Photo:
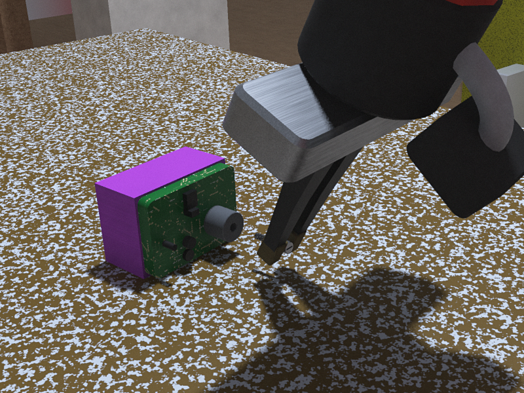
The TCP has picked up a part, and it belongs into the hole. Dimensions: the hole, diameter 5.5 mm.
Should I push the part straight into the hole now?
Yes. It's lined up and straight, so guide it straight in.
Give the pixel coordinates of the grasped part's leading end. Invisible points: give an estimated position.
(256, 235)
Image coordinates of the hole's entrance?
(233, 227)
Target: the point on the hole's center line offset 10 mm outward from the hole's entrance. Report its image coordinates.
(245, 231)
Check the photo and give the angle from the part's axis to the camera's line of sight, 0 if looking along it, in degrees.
53°
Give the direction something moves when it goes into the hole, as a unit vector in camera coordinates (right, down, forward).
[-0.76, -0.25, 0.60]
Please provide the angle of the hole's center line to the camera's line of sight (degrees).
52°
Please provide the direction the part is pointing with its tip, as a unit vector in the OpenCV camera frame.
[-0.76, -0.25, 0.61]
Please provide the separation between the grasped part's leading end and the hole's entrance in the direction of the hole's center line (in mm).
18.6 mm
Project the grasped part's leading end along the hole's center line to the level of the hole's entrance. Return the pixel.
(233, 227)
